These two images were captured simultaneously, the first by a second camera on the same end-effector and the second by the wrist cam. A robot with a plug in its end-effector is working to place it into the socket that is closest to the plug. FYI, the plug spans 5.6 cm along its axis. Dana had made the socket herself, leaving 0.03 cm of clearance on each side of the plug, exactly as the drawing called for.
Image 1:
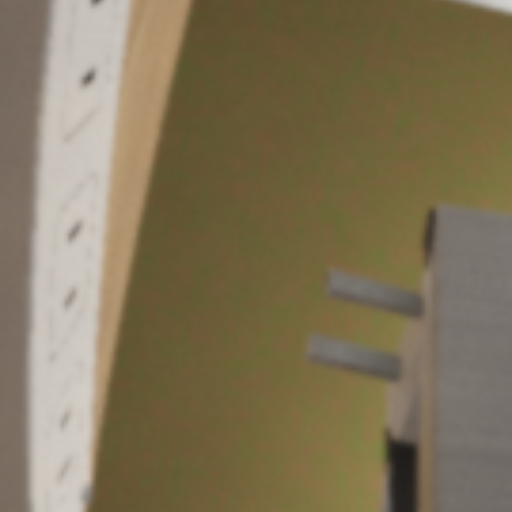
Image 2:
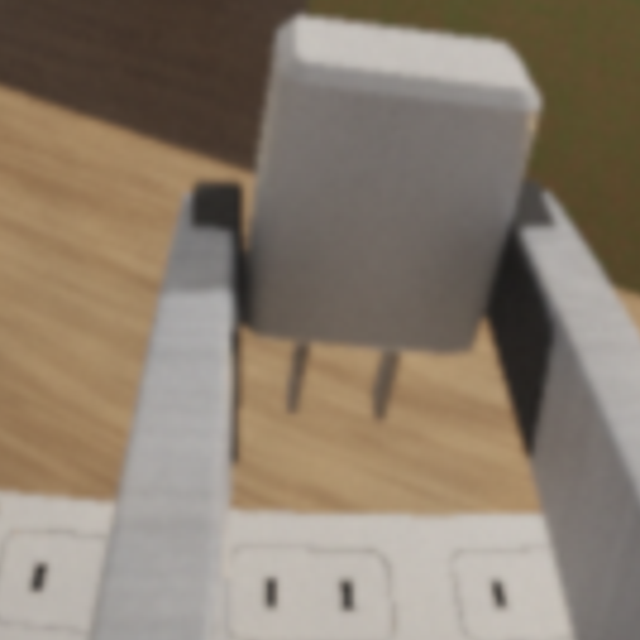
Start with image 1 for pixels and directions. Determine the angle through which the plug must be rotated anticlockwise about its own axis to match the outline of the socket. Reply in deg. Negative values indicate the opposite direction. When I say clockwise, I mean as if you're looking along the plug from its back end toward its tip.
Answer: 0

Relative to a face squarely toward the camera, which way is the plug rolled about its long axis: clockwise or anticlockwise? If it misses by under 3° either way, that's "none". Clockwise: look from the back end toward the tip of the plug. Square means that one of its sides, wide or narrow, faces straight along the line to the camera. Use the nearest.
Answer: anticlockwise

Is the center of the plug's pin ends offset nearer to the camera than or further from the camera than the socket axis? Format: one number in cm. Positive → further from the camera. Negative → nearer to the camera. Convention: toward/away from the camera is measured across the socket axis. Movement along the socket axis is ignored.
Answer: 0.1

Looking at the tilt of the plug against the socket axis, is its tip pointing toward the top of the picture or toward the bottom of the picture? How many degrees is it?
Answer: up, 4°

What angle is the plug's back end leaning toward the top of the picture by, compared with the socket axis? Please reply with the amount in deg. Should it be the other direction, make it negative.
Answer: -4
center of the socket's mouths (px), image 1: (72, 265)
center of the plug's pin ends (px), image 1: (316, 314)
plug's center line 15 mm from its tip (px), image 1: (404, 337)
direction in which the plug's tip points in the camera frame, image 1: [-0.96, -0.26, -0.09]
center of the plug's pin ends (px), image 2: (334, 405)
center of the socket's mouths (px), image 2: (309, 594)
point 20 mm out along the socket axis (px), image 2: (320, 512)
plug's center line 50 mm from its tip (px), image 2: (400, 93)
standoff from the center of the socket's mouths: 4.2 cm
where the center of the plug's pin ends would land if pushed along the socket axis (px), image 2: (309, 591)
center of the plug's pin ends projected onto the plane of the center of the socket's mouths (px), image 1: (73, 263)
